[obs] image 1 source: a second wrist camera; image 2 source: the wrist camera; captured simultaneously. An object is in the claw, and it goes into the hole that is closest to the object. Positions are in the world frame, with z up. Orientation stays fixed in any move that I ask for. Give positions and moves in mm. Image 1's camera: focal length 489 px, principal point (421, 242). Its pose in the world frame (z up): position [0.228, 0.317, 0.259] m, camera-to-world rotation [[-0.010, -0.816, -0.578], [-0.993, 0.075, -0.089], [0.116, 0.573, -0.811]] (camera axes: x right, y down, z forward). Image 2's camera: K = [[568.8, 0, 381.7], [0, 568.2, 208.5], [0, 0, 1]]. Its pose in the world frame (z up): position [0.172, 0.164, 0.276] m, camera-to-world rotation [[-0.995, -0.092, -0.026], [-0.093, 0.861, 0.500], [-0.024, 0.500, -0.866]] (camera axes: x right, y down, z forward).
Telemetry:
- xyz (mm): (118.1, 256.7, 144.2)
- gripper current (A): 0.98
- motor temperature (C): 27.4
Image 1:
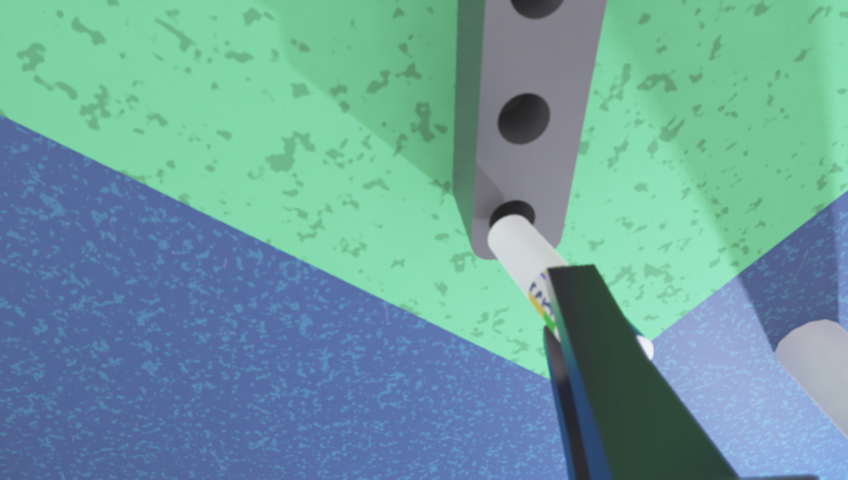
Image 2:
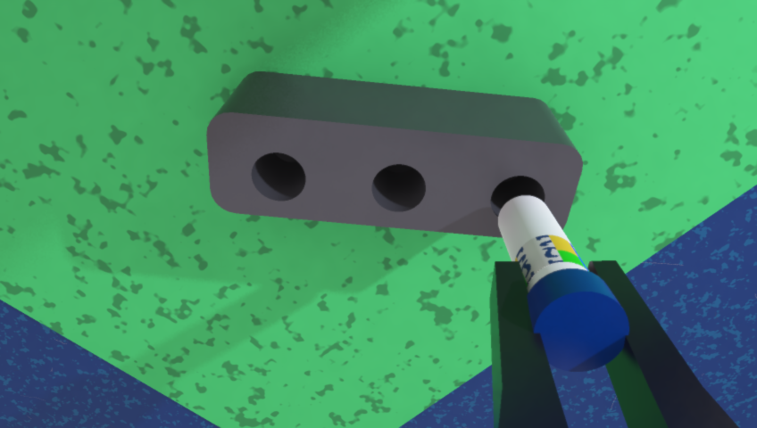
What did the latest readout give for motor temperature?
27.4 C
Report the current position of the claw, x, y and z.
(118.1, 256.7, 144.2)
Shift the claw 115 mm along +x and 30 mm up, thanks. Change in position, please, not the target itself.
(115.0, 0.0, 30.0)
